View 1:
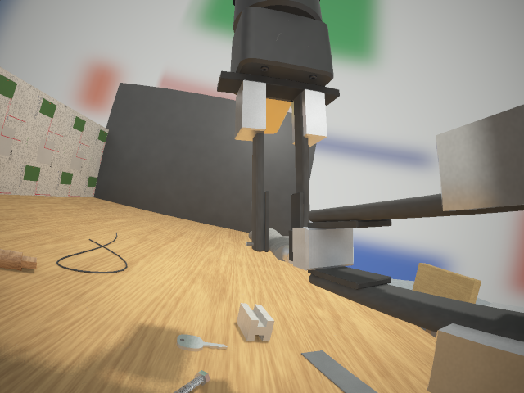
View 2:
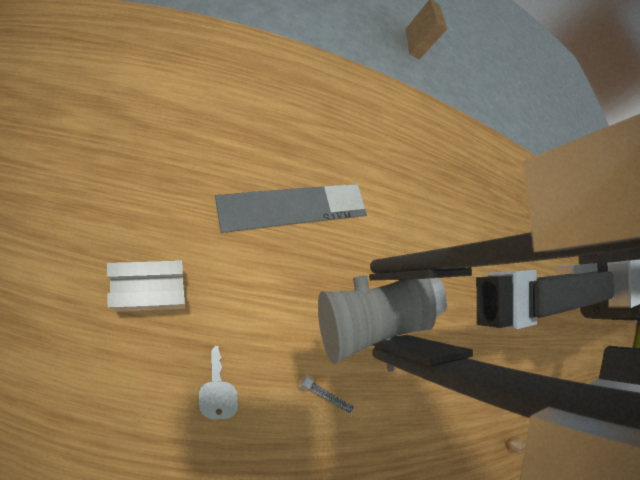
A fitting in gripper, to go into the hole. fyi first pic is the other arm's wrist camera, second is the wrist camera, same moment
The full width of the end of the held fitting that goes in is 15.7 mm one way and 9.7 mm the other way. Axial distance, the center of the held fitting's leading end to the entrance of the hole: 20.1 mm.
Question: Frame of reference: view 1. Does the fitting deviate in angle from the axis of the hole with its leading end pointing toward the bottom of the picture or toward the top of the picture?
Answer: Down
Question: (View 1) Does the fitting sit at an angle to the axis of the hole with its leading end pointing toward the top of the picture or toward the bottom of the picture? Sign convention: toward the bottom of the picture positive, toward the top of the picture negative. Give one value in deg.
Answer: 10.0
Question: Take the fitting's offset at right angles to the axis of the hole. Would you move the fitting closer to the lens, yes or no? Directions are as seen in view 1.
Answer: Yes
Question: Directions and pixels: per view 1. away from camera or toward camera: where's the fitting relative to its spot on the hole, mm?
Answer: away from camera, 6 mm
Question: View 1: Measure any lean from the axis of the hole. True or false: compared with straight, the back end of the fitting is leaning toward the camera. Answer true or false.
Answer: true
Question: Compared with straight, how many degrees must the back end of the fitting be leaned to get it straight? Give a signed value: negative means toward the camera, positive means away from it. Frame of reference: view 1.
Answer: +10.6°
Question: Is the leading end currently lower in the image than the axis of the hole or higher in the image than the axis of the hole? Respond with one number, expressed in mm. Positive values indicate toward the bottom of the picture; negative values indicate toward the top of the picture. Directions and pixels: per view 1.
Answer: 7
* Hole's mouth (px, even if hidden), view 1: (307, 244)
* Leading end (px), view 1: (298, 256)
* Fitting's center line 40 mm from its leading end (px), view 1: (269, 238)
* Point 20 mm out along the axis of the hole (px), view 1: (292, 242)
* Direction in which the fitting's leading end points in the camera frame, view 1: [0.39, 0.12, -0.91]
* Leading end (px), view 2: (437, 296)
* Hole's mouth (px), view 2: (487, 301)
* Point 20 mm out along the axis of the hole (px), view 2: (450, 306)
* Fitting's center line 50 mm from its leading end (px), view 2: (330, 328)
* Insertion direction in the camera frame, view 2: [0.96, 0.01, 0.28]
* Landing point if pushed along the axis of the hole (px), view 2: (474, 292)
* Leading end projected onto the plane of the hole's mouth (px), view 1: (314, 260)
